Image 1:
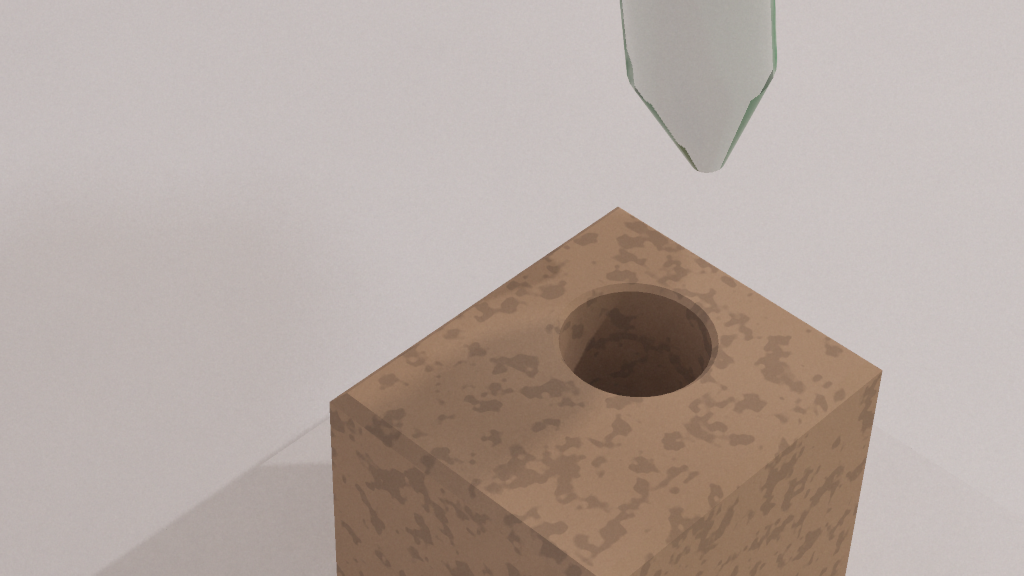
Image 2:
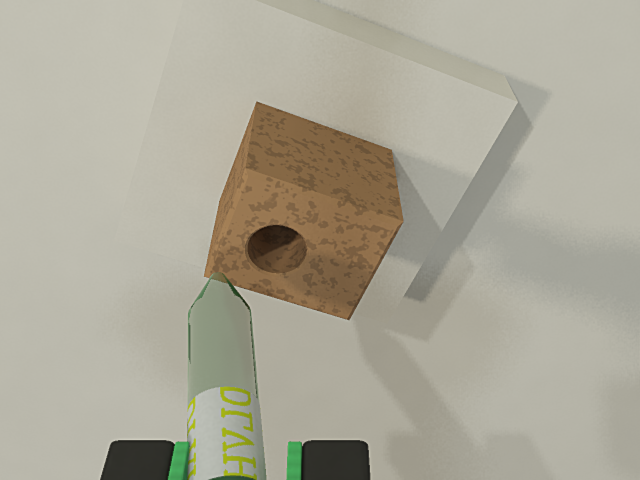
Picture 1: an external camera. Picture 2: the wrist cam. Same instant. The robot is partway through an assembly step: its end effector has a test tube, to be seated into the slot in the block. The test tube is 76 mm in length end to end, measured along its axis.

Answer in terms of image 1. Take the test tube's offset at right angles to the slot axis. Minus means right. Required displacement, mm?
5.3 mm
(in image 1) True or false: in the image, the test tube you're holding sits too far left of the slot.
False
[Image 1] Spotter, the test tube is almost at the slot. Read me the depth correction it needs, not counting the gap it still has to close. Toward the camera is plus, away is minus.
+11.9 mm
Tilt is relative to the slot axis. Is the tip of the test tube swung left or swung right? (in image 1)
It's swung right.
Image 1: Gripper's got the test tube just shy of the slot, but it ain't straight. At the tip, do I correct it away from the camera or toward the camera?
Toward
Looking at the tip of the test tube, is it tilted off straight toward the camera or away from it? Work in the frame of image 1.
Away
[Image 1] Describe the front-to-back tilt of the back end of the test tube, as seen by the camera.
Leaning toward the camera
